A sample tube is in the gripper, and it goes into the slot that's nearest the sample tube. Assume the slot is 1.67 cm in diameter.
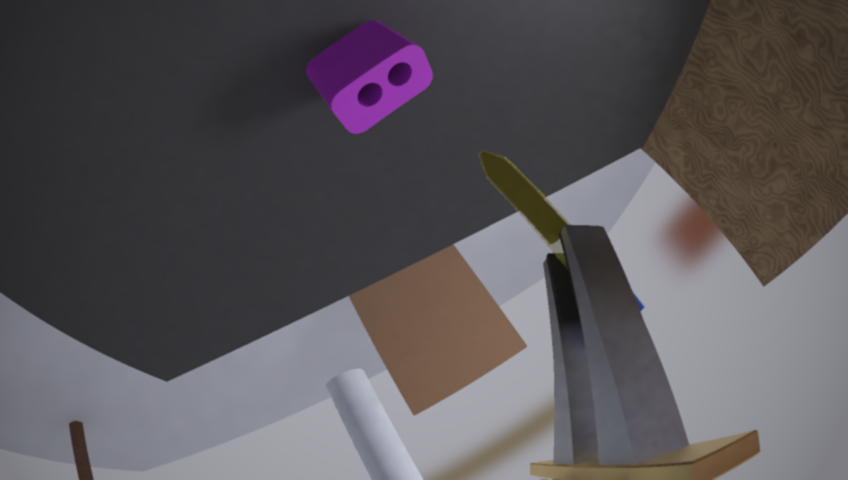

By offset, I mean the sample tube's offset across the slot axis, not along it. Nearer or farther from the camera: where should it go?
nearer
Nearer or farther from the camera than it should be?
farther
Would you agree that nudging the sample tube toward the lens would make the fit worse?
No
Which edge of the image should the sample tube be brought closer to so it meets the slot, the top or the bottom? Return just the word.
top
